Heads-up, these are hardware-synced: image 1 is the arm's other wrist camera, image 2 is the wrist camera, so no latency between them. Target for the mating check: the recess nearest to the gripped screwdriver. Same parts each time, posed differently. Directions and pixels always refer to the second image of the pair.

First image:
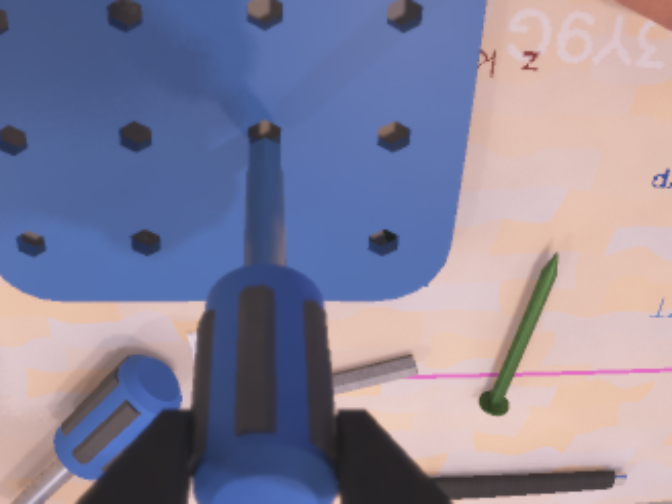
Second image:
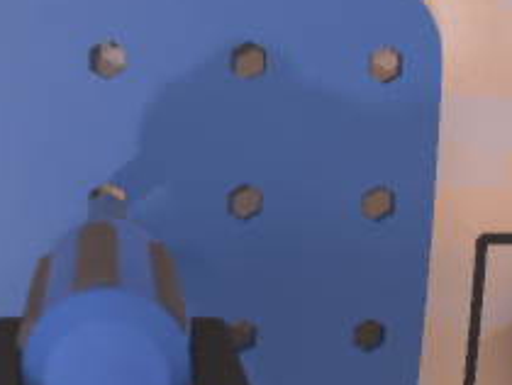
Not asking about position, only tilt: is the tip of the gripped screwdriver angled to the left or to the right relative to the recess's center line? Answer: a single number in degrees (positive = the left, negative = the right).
0

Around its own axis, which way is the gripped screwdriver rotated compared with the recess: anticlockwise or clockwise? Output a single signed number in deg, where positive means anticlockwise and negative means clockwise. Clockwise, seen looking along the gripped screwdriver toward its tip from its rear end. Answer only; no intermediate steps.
0

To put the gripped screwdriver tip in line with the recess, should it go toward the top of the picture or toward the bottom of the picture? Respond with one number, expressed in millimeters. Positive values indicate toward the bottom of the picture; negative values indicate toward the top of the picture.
0

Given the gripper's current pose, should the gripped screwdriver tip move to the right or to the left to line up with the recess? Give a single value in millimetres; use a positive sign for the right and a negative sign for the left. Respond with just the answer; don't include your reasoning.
0

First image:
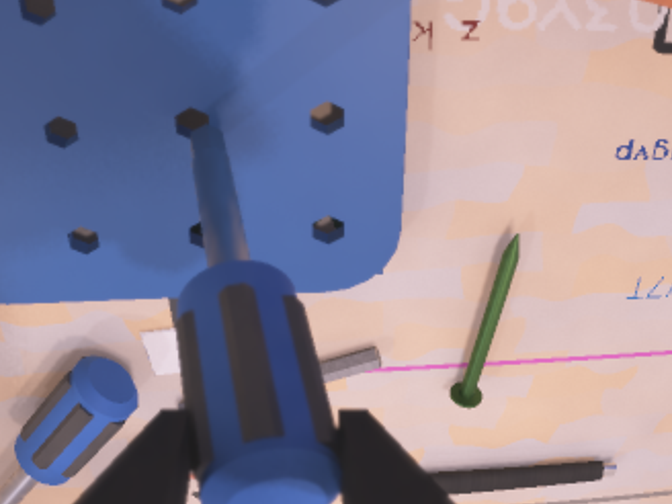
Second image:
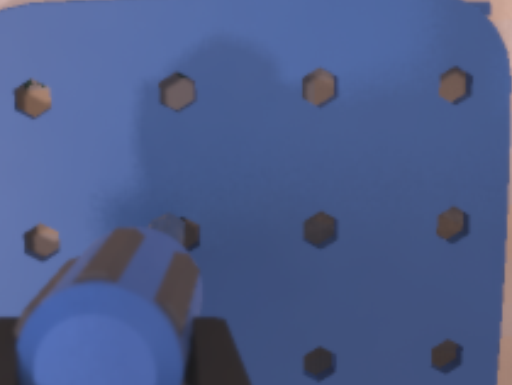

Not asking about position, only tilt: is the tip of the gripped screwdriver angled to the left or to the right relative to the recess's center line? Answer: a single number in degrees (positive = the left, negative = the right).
-9

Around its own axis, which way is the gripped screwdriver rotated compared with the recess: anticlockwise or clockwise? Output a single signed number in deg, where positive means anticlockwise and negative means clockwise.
-5

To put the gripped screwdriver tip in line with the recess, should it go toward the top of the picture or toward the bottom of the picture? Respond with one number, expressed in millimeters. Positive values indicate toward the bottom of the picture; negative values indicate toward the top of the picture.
2

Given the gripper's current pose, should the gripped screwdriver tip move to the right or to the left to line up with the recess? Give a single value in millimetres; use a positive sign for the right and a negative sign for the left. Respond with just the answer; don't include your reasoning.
3

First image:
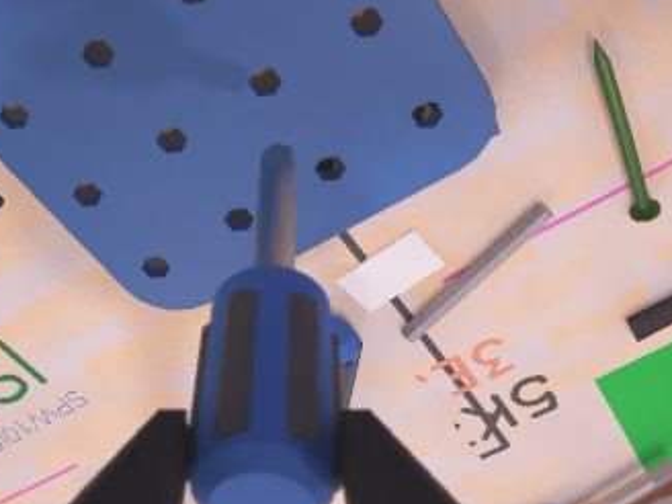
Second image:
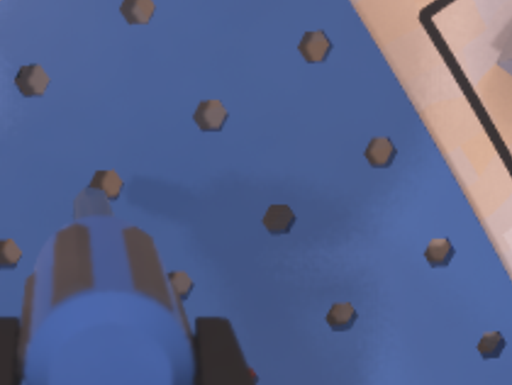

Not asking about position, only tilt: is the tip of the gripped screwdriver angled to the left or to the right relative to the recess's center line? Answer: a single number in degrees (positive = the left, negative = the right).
1

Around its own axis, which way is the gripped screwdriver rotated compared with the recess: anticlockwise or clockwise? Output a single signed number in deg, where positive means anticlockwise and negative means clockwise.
-16

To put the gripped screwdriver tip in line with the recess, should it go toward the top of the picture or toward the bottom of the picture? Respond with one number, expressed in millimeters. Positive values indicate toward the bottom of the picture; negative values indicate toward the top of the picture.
3

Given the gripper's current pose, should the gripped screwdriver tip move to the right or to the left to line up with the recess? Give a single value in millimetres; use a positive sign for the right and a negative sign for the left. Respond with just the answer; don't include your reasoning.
4

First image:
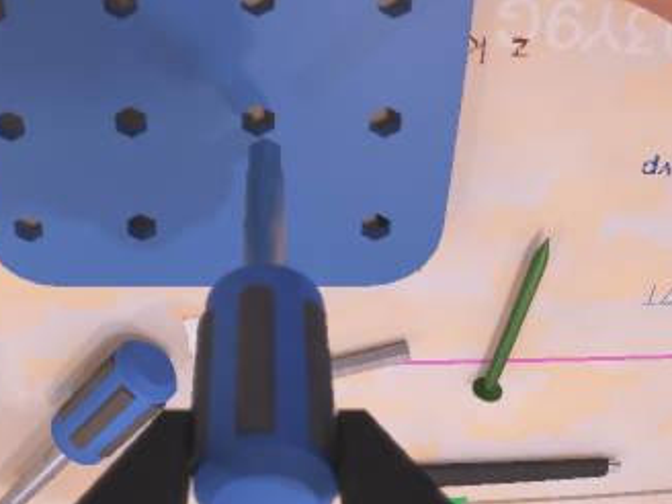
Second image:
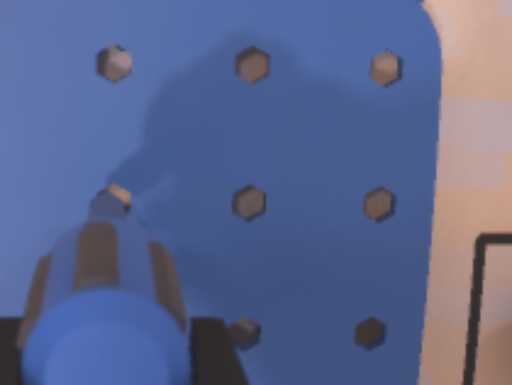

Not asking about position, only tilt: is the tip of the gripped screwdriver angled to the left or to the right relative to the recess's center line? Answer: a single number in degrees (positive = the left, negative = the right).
0

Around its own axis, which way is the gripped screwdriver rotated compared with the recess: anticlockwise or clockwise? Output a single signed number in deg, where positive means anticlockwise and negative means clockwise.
0

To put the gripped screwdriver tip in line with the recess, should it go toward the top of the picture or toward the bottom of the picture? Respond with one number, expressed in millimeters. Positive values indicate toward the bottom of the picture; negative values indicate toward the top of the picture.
1

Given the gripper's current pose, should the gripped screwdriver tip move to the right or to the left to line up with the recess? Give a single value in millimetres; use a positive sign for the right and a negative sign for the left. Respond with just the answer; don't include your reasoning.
2
